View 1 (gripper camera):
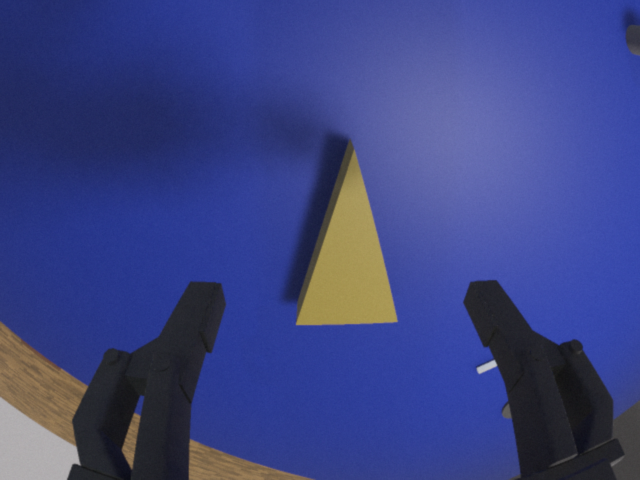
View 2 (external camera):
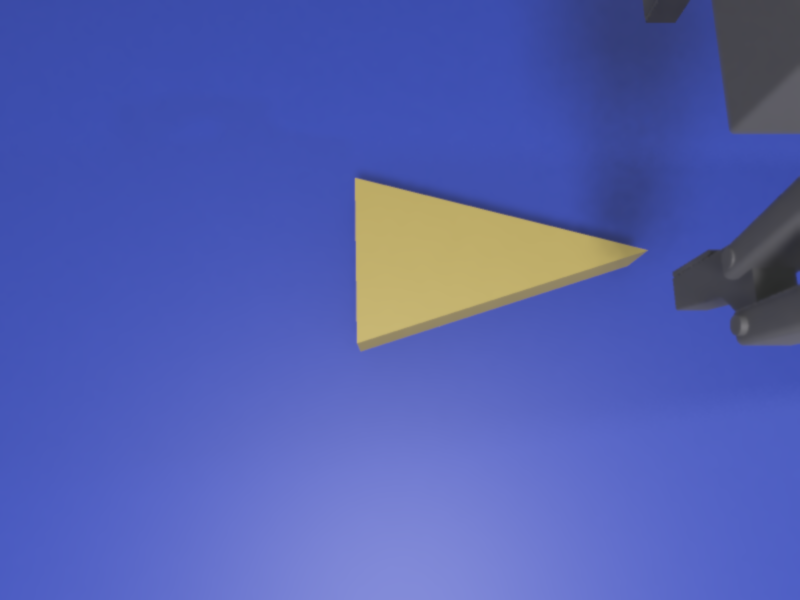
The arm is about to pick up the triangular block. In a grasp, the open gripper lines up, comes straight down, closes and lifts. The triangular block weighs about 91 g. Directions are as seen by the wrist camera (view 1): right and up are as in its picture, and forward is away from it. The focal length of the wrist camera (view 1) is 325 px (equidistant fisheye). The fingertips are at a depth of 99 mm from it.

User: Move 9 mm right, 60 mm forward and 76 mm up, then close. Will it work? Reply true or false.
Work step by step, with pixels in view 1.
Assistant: Open fingertips: (278, 124) and (427, 129)
Their height above the table: 11 mm
Way in: clear.
Between the pads: nothing. They close 5 mm to the side of it.
Answer: false
